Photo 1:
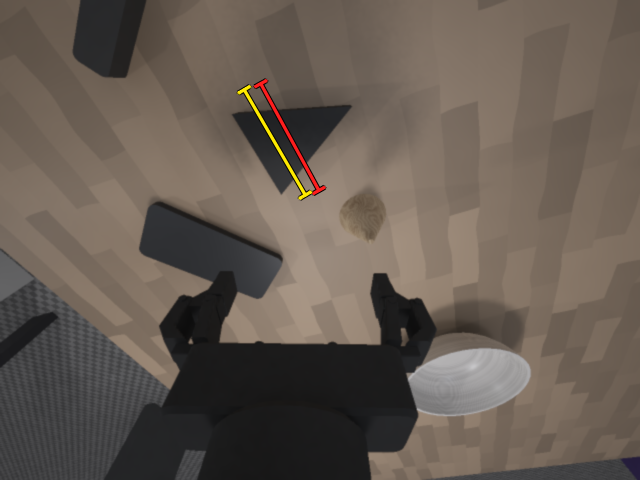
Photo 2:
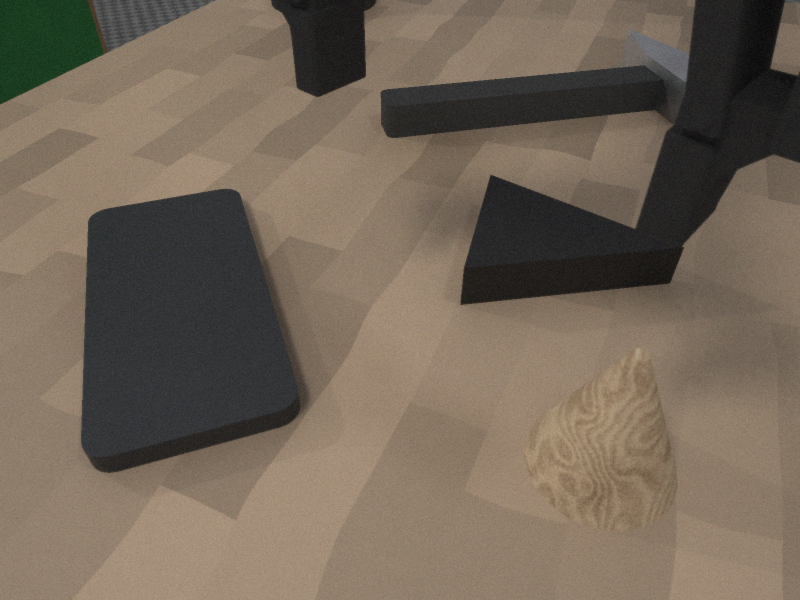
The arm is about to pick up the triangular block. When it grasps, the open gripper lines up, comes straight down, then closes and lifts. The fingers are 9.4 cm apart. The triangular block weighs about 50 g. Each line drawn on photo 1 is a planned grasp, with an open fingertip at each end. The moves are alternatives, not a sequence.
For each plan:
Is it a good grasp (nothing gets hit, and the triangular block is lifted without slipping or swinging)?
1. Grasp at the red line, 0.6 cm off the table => Yes.
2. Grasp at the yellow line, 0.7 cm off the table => Yes.
